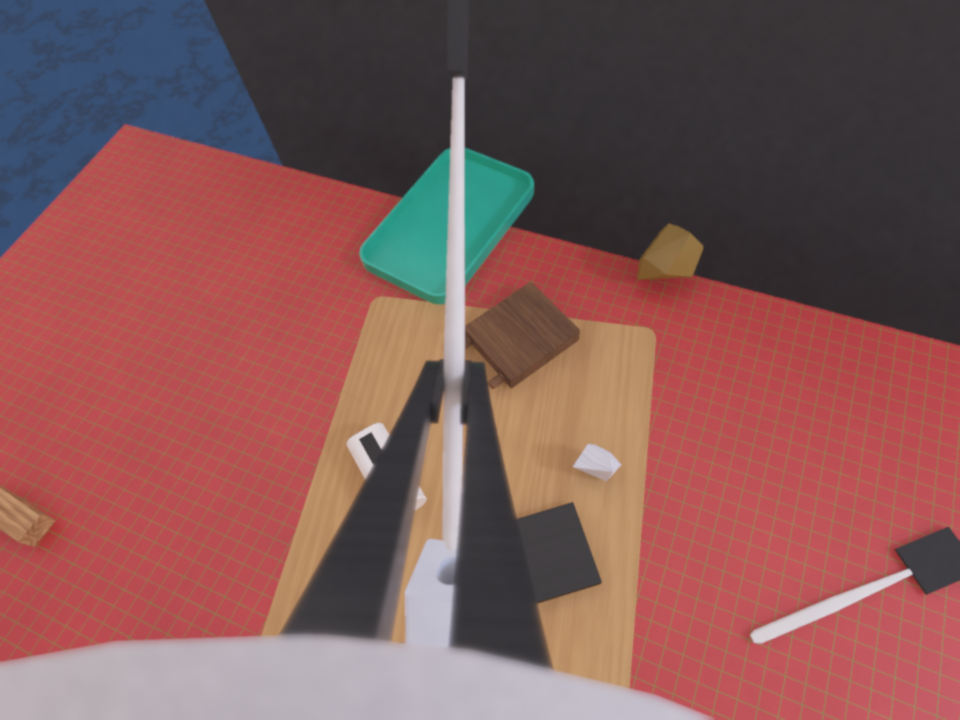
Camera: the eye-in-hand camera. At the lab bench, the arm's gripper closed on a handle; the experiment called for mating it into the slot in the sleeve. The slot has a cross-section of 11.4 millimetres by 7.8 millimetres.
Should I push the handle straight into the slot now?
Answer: Not yet. Twist the handle 10° clockwise, as seen from its tail end. Then slide it straight in.
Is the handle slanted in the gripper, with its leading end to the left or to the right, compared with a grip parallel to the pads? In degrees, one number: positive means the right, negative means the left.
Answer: 0
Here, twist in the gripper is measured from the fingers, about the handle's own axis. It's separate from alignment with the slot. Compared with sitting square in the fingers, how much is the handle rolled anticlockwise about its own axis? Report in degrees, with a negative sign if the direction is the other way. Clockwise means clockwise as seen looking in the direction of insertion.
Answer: 0
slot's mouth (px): [452, 570]
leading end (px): [451, 544]
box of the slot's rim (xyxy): [436, 556, 468, 585]
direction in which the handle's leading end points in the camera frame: [-0.03, 0.93, 0.37]
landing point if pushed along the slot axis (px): [451, 572]
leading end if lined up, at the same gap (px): [452, 542]
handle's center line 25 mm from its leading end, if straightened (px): [452, 461]
